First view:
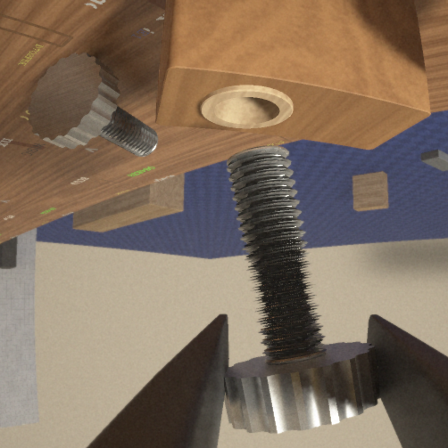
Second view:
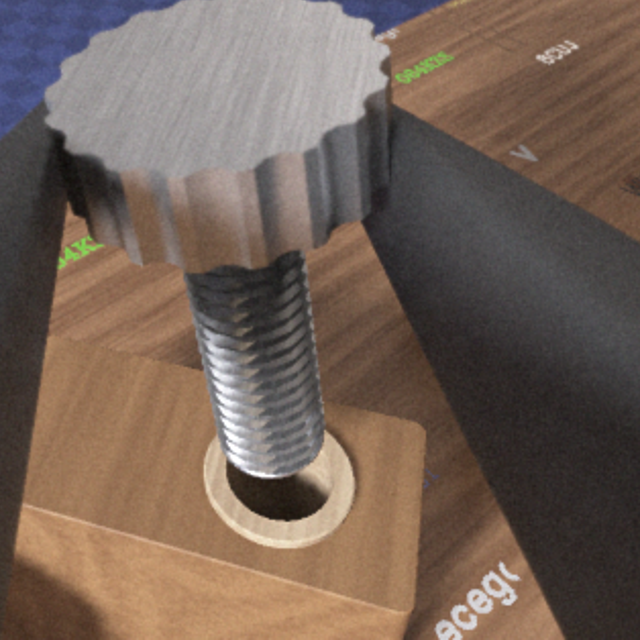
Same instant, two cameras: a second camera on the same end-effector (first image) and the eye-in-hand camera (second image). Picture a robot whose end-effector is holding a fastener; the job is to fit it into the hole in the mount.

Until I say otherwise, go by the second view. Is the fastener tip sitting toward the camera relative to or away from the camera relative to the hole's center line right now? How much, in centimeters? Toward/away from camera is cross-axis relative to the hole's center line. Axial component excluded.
0.46 cm toward
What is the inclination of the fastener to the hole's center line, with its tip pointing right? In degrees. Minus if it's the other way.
11
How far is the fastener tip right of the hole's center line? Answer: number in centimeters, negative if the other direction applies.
-0.24
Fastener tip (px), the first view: (256, 155)
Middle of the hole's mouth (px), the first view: (246, 111)
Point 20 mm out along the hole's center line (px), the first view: (246, 167)
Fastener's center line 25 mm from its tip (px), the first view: (272, 233)
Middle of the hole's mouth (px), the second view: (279, 472)
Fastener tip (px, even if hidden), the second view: (272, 435)
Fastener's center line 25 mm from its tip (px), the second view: (256, 342)
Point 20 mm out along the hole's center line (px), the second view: (289, 409)
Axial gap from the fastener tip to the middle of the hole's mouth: 1.74 cm
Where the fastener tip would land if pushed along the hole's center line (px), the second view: (264, 489)
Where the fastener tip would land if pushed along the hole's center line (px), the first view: (257, 106)
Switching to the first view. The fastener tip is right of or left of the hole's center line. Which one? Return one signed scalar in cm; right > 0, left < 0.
0.33
